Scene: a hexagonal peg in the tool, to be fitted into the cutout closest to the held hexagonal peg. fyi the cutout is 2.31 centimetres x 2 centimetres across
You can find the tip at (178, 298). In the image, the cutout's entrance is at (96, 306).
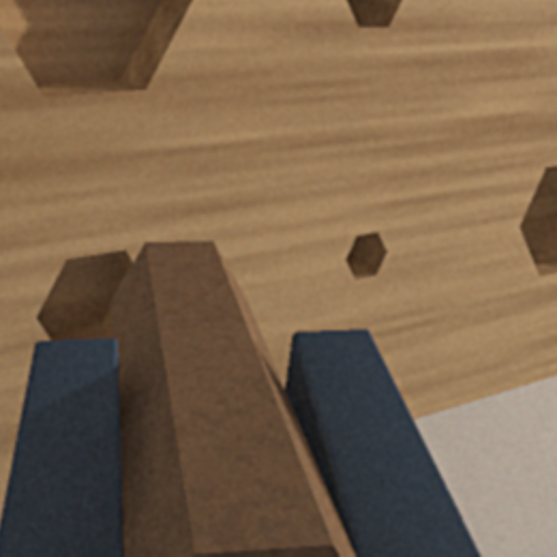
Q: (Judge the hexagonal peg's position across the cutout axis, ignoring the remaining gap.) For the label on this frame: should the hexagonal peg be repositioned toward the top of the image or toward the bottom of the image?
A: Bottom
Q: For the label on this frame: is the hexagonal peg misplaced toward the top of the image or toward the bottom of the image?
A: Top
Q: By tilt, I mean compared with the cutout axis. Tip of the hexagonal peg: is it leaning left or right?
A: Right.
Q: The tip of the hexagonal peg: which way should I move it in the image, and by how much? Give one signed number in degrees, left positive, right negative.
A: 20°
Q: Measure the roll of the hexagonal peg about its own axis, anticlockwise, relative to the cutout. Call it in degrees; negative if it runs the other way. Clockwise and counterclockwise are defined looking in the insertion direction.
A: 0
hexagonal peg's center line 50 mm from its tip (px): (235, 544)
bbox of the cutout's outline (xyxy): [39, 250, 150, 362]
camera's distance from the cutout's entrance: 16.0 cm
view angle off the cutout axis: 30°
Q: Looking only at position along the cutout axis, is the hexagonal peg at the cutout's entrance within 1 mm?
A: no
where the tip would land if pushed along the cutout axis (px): (98, 227)
